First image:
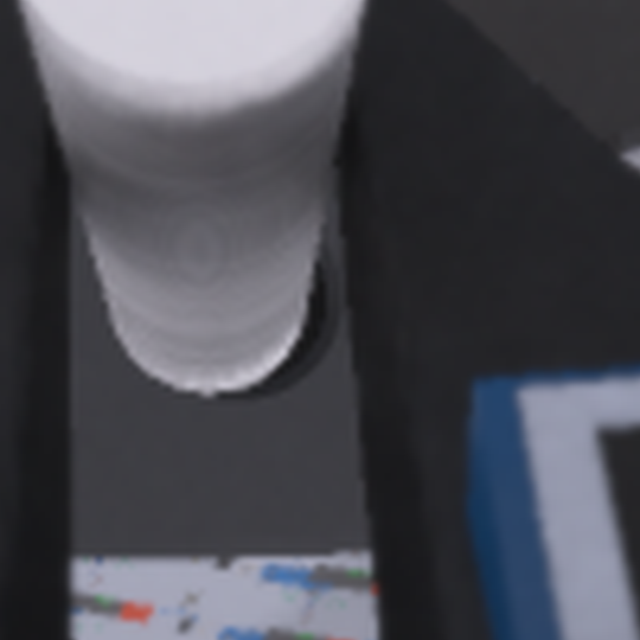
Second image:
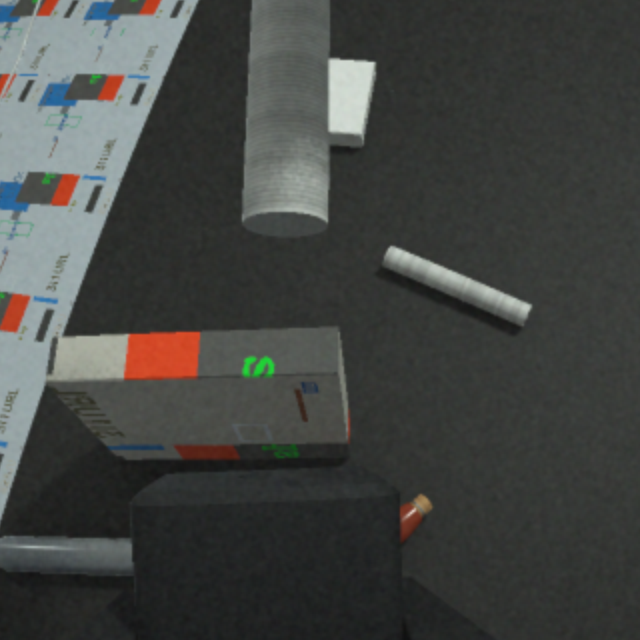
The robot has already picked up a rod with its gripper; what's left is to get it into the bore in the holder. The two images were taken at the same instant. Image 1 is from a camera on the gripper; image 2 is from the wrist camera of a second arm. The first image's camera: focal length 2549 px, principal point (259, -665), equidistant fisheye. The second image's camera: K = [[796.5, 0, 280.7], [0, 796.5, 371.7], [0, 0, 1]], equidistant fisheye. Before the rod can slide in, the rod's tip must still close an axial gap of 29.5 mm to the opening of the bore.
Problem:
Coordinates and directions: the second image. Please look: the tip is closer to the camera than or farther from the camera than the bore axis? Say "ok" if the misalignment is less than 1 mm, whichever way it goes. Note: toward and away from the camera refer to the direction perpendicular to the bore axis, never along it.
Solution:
closer

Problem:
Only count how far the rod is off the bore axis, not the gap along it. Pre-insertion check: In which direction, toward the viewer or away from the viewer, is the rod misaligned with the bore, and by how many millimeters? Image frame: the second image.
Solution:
Toward the viewer, 2.6 mm

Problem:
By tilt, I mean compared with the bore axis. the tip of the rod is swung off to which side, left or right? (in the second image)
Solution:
left

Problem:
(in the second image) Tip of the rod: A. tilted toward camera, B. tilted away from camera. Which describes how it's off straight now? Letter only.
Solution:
A

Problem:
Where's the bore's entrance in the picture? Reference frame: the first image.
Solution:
(239, 299)

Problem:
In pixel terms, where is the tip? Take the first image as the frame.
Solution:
(208, 297)

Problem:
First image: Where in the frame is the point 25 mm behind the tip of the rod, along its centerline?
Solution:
(203, 206)

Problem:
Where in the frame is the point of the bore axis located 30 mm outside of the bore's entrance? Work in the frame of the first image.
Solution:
(202, 247)

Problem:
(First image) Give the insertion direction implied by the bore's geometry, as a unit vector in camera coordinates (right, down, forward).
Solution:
[0.06, 0.45, 0.89]

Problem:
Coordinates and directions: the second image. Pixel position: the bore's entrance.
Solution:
(293, 474)

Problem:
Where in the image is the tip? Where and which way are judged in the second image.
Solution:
(285, 224)

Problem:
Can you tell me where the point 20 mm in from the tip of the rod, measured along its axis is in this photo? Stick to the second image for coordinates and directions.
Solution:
(288, 75)

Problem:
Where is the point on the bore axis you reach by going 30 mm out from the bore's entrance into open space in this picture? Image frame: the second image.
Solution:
(282, 225)

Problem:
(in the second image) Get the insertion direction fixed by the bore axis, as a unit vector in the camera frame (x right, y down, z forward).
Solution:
[0.04, 1.00, -0.05]

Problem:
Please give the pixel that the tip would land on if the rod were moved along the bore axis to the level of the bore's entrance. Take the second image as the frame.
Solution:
(295, 476)

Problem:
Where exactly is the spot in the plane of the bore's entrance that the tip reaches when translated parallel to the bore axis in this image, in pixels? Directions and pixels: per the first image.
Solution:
(243, 339)
